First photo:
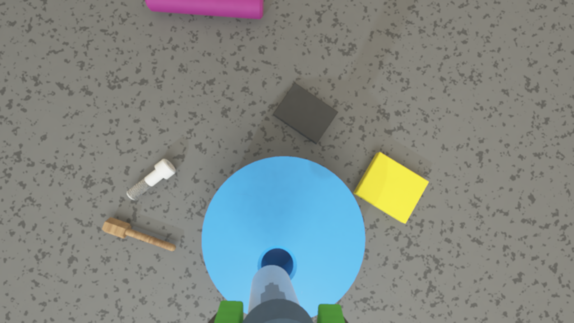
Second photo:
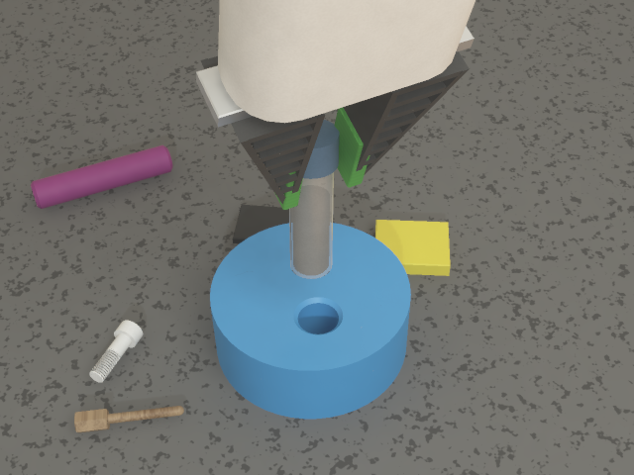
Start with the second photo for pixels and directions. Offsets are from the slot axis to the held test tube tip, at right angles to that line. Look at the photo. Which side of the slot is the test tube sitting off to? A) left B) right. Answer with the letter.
A
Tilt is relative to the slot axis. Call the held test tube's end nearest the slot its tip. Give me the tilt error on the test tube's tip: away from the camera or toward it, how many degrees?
Toward the camera, 5°
